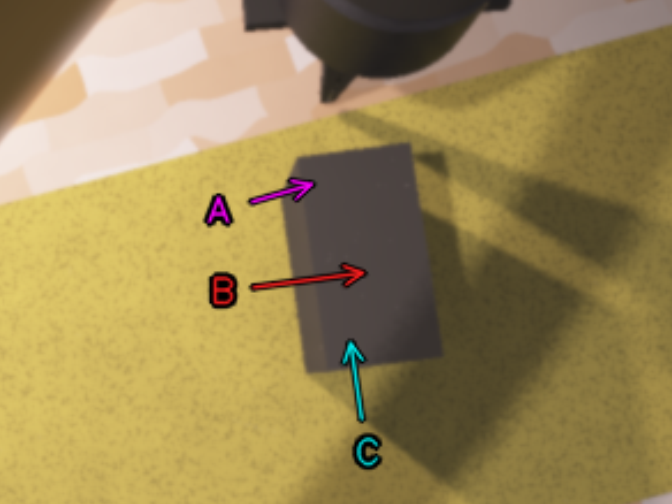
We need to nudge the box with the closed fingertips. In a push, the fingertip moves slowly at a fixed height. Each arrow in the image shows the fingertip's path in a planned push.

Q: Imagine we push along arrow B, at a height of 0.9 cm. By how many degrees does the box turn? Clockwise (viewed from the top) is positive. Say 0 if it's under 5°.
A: 0
